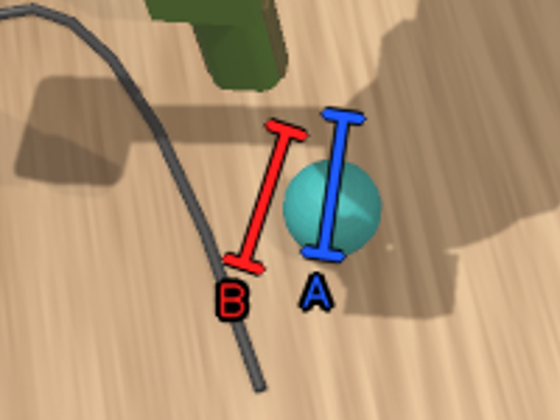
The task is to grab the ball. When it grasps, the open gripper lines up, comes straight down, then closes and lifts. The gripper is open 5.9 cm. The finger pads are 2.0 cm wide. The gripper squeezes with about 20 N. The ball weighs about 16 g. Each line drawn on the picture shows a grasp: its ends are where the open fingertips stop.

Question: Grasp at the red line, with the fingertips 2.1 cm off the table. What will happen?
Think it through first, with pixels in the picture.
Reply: Open fingertips: [243, 263] and [286, 130]
Way in: clear.
The fingers overlap it by 0.7 cm from their tips.
They only catch its edge, so the first finger pushes it aside.
Answer: A finger catches its edge, and pushes it aside.
